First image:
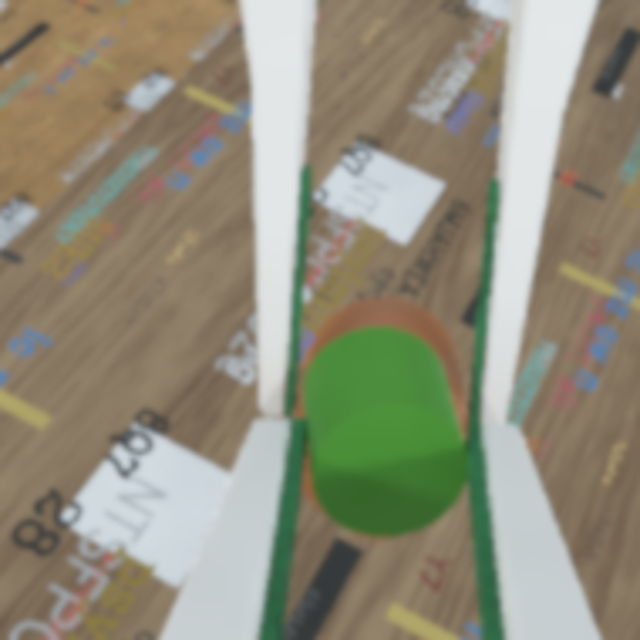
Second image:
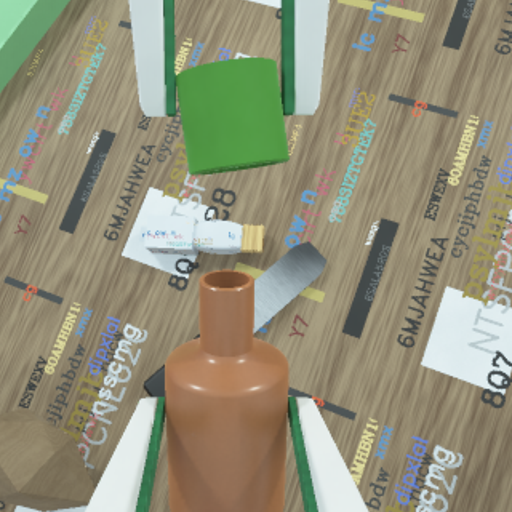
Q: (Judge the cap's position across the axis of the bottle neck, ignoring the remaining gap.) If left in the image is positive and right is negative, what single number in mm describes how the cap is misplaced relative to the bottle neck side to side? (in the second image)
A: -2.1 mm
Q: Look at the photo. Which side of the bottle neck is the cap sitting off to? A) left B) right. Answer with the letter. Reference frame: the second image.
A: B
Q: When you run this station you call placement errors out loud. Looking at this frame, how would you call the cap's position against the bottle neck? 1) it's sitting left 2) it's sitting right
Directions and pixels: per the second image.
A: 2
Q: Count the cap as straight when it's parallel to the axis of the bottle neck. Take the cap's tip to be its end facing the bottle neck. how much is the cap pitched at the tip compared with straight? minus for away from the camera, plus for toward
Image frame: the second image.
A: +14°
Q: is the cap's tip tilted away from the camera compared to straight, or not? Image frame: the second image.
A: no
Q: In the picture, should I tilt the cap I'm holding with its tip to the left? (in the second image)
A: Yes
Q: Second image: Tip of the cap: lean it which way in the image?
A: Left
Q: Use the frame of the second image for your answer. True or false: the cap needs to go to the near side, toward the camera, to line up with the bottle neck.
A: False
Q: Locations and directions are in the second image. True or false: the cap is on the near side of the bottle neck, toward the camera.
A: True
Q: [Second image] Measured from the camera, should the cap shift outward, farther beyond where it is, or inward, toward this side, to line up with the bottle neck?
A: Outward
